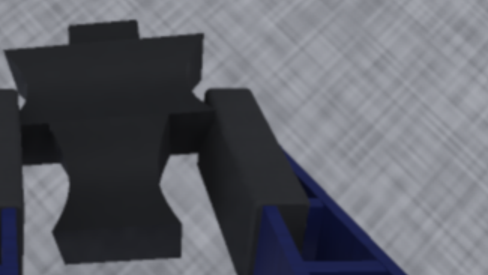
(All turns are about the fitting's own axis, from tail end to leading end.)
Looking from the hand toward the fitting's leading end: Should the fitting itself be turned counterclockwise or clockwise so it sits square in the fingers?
Clockwise
